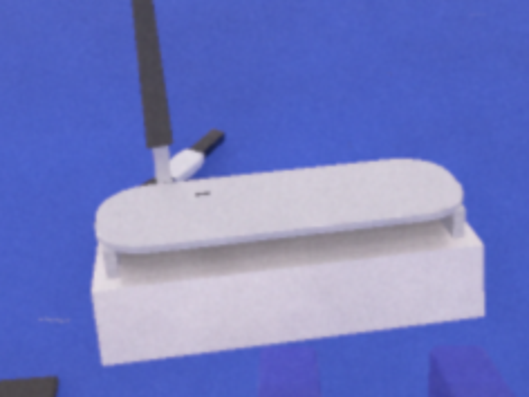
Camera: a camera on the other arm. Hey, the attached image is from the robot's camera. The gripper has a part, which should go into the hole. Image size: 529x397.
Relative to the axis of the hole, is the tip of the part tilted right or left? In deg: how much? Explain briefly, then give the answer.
Tip at (164, 182)
30 mm back along its center line: (150, 69)
If it were straight, that would be at (150, 69)
The difference has a component of 0.0 px left
At about 4.16 px/mm, that's 0.0 / 4.16 = 0.0 mm
Its rear end leans asin(0.0 / 30) = 0° that way
So: 0°

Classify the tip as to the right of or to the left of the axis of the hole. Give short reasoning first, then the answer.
Tip at (164, 182), hole at (202, 193)
Gap along the axis ≈ 4.5 mm
Pushed straight in, it lands at (166, 198)
Its miss has a component of 36.4 px left
Scale that way ≈ 3.87 px/mm
Offset = 36.4 / 3.87 = 9.4 mm
So: left
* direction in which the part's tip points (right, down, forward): [0.05, 0.92, 0.40]
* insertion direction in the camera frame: [0.05, 0.91, 0.40]
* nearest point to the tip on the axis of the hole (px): (201, 178)
